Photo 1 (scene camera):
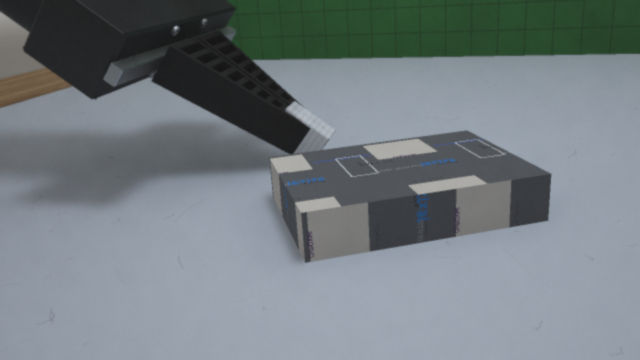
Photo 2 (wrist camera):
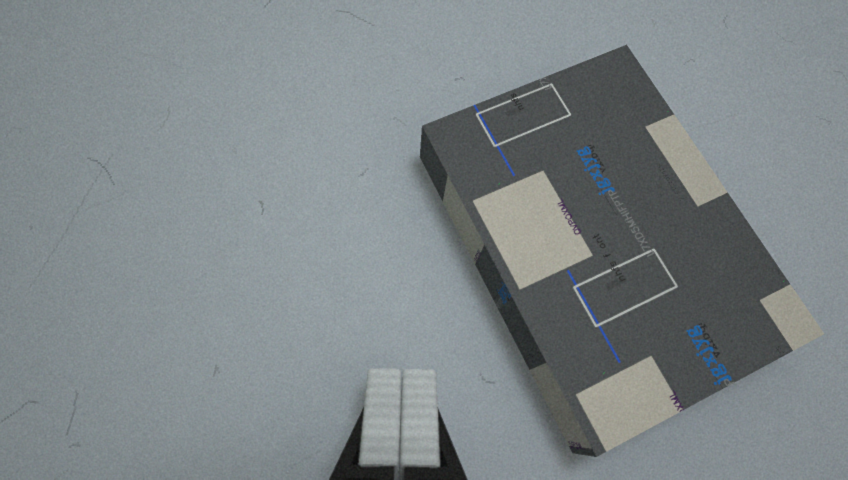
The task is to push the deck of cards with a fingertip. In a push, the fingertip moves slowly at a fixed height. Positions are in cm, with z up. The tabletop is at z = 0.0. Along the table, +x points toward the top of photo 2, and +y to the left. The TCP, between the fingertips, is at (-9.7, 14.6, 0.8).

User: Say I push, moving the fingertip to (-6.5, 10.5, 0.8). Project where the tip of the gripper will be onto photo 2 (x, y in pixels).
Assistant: (552, 275)

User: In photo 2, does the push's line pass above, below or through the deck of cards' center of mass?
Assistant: Through it

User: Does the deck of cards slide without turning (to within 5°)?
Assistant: Yes.
